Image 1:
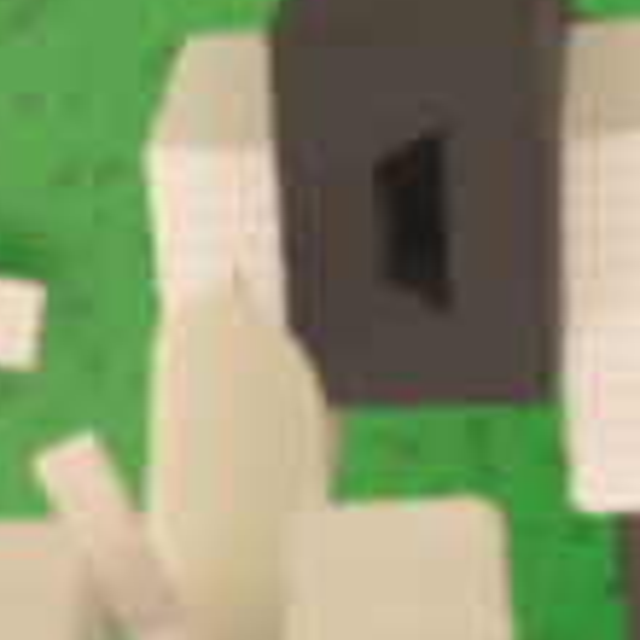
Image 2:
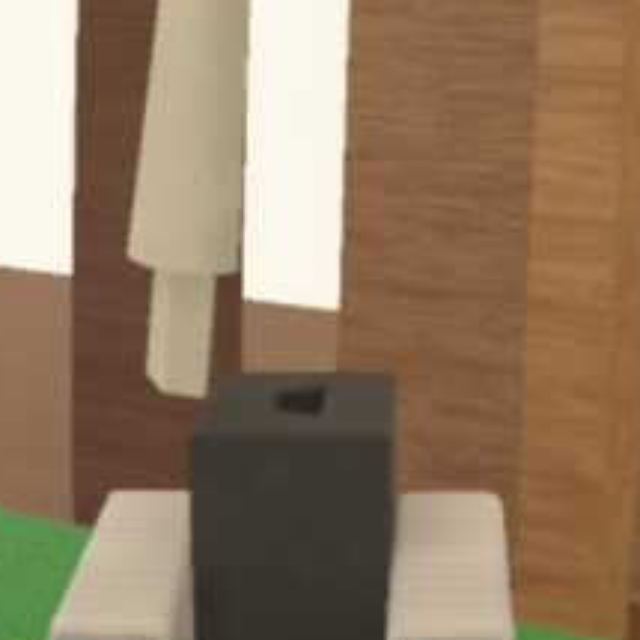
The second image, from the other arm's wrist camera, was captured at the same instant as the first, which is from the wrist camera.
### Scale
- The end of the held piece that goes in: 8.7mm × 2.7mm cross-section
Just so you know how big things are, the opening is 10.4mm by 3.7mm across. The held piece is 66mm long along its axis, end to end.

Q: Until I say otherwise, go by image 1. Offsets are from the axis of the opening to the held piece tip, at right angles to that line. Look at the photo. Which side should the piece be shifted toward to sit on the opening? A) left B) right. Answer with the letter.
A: B

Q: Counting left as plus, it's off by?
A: 6.4 mm

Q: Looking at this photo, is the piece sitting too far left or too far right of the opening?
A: It's sitting too far left.

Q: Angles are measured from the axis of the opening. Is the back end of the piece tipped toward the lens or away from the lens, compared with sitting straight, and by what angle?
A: Toward the lens, 2°

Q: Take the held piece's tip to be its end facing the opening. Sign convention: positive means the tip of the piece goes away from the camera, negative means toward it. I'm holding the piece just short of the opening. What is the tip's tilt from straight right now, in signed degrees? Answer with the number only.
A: 2

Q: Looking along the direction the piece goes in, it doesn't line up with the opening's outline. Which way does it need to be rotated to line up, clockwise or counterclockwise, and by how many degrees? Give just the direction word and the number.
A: clockwise 21

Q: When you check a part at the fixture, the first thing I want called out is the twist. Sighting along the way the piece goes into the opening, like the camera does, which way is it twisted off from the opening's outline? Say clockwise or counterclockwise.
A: counterclockwise

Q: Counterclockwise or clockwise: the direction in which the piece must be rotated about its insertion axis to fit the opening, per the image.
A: clockwise

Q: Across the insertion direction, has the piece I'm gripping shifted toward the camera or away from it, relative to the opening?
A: It has shifted away from the camera.

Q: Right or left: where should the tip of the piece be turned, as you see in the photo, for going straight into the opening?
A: right

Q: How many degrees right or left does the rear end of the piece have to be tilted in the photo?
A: 5° left.
